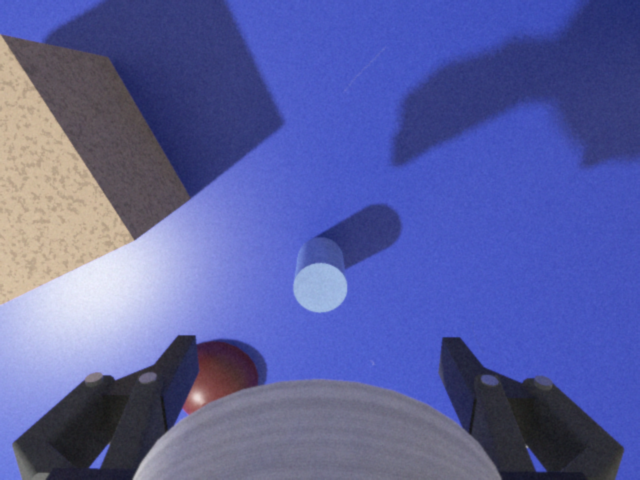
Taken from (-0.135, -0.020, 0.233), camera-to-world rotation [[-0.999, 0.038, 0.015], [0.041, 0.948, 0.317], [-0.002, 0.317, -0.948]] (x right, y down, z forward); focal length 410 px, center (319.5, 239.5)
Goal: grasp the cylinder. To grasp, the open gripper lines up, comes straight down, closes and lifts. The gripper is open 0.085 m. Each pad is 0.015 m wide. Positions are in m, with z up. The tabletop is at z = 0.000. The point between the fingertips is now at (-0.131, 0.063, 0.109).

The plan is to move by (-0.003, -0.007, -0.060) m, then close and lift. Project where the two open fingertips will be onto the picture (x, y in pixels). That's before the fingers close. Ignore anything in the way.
(236, 269) and (412, 270)

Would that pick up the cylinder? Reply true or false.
false
